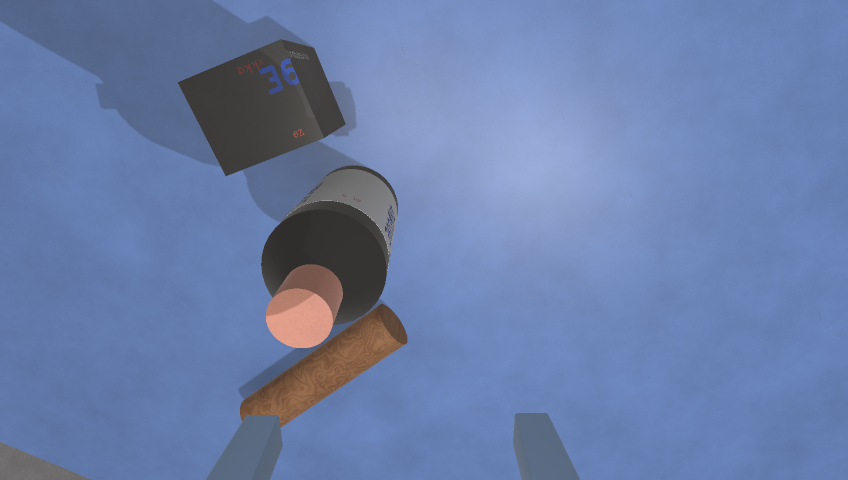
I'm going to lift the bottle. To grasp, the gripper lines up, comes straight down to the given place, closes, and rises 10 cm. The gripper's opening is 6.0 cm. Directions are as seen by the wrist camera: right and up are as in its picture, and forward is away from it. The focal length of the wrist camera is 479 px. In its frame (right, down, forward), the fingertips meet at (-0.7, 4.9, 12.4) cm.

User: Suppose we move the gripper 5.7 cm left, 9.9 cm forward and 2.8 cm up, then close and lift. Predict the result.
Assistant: It's held firmly, and lifts cleanly.
